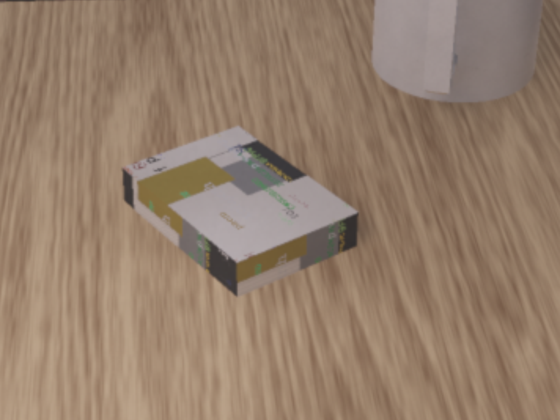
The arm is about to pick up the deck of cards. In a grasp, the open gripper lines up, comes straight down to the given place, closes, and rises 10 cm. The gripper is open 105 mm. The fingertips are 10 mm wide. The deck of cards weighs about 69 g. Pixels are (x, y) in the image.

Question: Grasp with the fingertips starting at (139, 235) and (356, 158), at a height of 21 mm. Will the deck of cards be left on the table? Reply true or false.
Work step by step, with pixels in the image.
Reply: Way in: clear.
Between the pads: nothing. They close 4 mm short of it.
Answer: true
